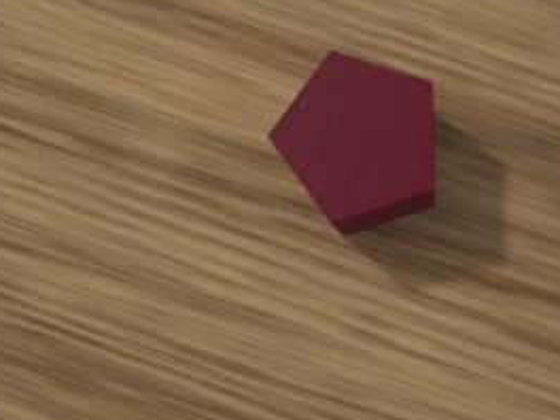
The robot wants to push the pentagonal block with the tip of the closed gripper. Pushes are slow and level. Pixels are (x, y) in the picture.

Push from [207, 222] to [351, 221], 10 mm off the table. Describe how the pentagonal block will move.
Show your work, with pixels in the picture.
In the picture, it goes mostly right.
The center of mass is at [363, 148].
The push's line passes below the center of mass.
Pushing right, below the center of mass, turns it counterclockwise.
Answer: It slides, and turns counterclockwise by about 25° (seen from above).
